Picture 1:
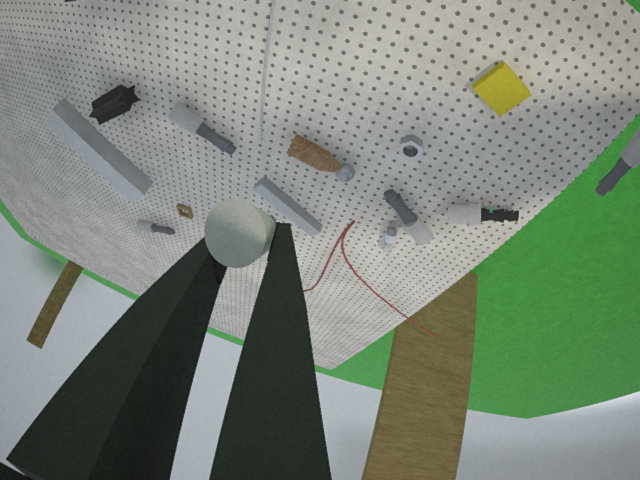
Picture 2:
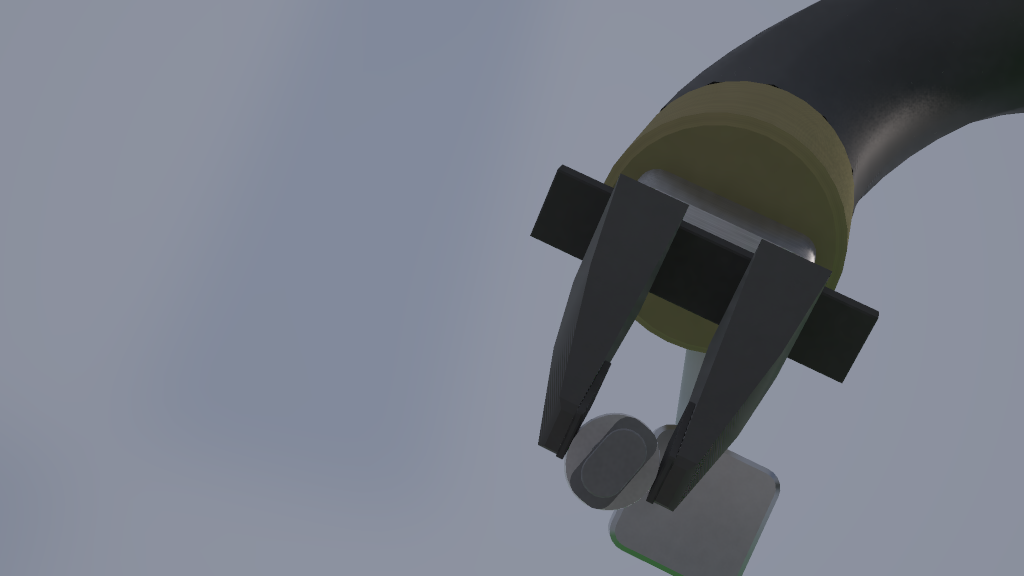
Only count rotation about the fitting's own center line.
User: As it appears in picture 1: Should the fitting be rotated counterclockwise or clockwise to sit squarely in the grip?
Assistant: clockwise
